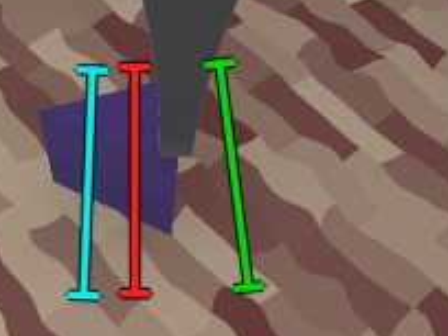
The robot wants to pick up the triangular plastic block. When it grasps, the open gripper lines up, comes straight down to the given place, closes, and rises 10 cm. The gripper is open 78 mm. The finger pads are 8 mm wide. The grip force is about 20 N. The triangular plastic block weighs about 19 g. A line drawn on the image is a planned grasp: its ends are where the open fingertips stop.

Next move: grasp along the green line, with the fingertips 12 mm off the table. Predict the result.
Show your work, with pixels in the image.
Open fingertips: (219, 63) and (248, 287)
Way in: clear.
Between the pads: nothing. They close 10 mm to the side of it.
Answer: The fingers miss it, and close on air.
